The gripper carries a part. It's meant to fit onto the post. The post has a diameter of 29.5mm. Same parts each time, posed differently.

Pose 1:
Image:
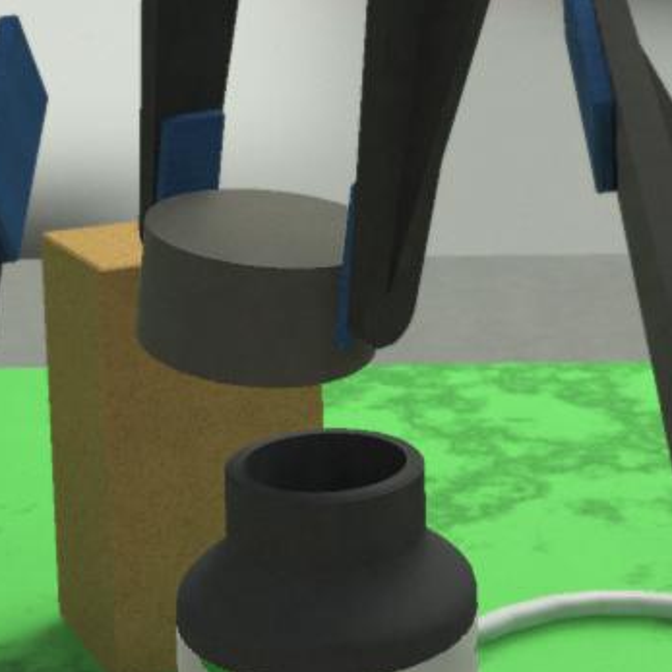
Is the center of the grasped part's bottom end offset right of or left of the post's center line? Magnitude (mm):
Left, 9 mm
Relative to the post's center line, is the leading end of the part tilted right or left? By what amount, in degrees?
Left, 7 deg
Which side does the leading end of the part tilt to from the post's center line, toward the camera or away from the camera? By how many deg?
Away, 7 deg
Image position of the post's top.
(325, 461)
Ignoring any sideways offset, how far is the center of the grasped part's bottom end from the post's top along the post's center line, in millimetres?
20 mm

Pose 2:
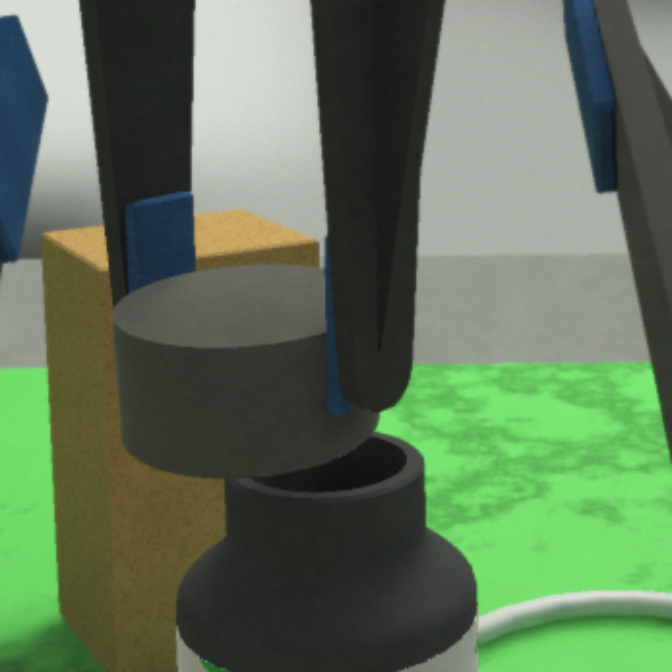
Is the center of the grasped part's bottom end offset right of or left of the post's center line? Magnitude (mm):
Left, 10 mm
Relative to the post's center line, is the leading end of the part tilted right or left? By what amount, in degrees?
Right, 1 deg
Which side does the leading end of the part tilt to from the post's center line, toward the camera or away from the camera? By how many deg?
Away, 3 deg
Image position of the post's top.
(325, 461)
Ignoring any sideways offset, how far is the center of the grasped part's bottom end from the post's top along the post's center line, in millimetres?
13 mm

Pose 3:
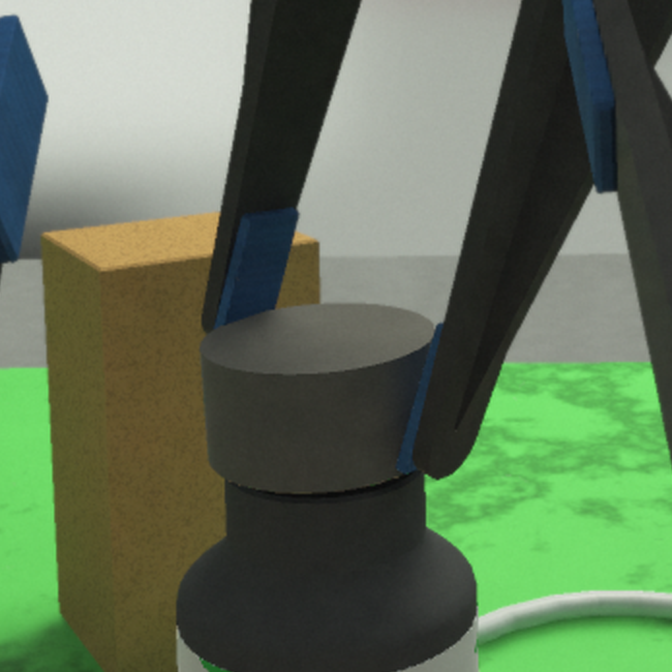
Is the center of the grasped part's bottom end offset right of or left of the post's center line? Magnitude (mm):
0 mm
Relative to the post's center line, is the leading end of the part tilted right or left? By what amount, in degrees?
Right, 2 deg
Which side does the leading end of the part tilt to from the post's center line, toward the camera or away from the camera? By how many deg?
Away, 1 deg
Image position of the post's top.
(325, 461)
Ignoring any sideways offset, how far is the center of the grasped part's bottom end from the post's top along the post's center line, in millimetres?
2 mm
